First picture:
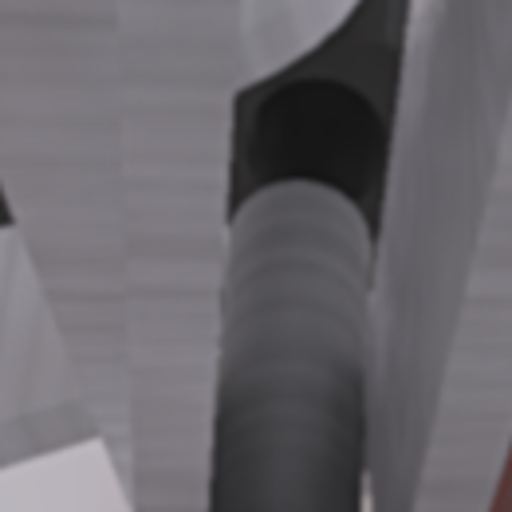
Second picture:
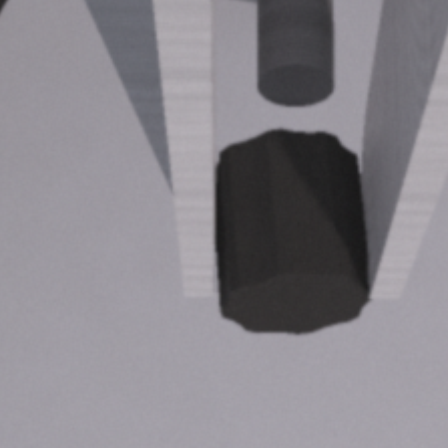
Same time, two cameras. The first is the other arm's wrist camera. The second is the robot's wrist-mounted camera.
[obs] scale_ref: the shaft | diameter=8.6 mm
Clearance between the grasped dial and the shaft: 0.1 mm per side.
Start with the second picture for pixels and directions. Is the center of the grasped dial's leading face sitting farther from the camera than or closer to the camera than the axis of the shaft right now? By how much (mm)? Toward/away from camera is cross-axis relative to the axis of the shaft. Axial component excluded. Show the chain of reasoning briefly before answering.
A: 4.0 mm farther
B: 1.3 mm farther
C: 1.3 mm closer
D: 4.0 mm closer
The second picture: leading end at [284, 165], shaft at [295, 86]
The first picture: leading end at [316, 147], shaft at [298, 246]
Let g be the gap along the axis, d the offset away from the second picture's camera, and s the offset to the right in the second picture
s ≈ -1.3 mm
In the second picture it looks 8.3 mm out along the axis: 0.85 g + 0.52 d = 8.3
In the first picture it looks 0.8 mm across the axis (right is positive): 0.95 d + 0.31 s = 0.8
Solving: g = 9.0 mm, d = 1.3 mm
Final answer: B
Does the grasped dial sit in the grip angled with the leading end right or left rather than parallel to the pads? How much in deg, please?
4 degrees left
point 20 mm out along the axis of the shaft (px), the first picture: [307, 84]
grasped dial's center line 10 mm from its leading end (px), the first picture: [322, 80]
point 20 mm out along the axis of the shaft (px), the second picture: [297, 254]
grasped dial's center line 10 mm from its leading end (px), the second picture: [291, 249]
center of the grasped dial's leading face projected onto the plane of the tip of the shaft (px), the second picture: [283, 92]
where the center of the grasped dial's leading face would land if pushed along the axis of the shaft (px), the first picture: [312, 222]
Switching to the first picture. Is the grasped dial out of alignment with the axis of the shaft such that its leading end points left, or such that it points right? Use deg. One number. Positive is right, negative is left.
-1
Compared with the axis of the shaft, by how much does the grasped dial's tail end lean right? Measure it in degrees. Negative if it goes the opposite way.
1
